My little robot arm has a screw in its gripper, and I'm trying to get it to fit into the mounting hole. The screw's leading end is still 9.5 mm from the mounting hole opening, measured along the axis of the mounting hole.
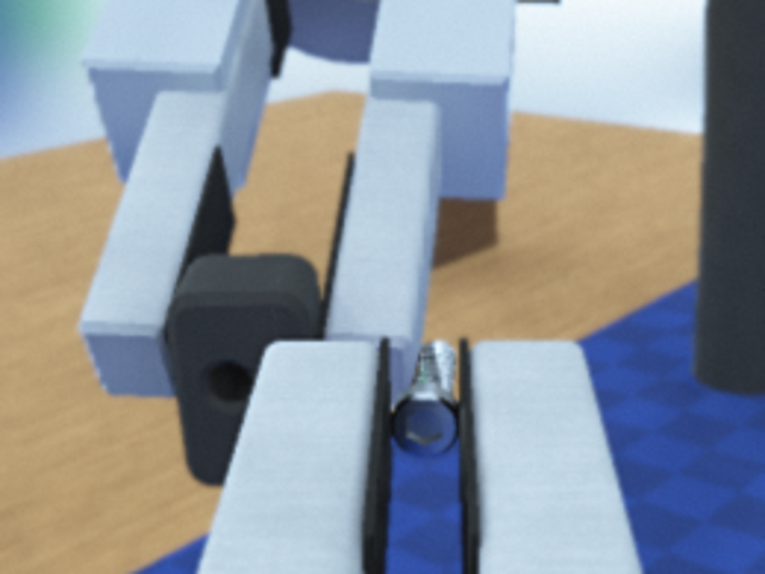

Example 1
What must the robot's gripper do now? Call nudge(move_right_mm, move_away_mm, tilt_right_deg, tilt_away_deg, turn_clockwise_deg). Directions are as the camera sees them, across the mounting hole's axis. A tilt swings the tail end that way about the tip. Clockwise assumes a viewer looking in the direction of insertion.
nudge(-26.0, 14.1, 5, 5, 0)

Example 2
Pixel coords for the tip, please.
[437, 358]

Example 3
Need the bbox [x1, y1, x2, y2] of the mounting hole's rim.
[206, 366, 251, 405]

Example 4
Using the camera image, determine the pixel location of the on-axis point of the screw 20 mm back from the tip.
[426, 416]

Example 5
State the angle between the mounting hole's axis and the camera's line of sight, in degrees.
27 degrees

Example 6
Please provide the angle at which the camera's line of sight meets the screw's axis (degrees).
19 degrees

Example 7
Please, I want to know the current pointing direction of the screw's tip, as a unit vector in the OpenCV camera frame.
[0.03, -0.38, 0.92]

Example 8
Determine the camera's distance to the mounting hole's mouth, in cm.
16.6 cm

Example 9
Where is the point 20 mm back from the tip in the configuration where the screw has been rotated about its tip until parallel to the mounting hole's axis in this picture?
[437, 432]

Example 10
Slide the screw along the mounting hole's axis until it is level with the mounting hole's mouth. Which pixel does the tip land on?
[437, 328]
